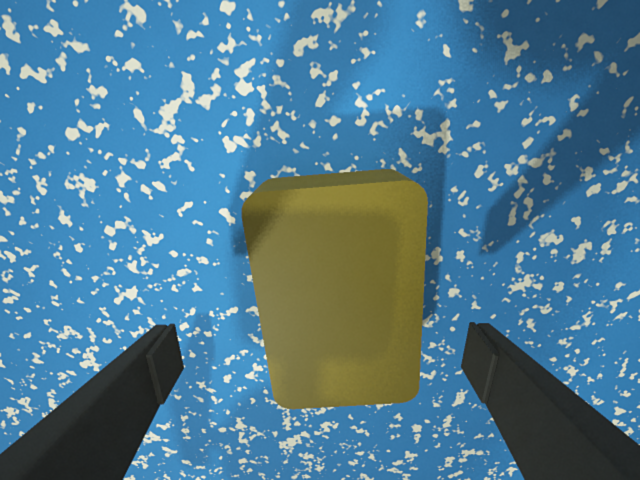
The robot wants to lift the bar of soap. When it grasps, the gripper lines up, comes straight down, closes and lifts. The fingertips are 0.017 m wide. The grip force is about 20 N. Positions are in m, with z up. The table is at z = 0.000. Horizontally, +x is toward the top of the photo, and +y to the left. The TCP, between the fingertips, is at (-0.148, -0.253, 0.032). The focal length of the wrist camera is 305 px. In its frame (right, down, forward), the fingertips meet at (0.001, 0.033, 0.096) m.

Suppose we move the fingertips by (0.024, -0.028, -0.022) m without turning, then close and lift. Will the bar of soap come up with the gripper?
No.

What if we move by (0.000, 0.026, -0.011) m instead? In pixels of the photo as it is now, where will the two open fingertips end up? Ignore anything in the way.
(120, 324) and (376, 323)

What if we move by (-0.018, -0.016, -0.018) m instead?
(248, 352) and (476, 351)

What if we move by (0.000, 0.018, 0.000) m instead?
(122, 345) and (406, 344)
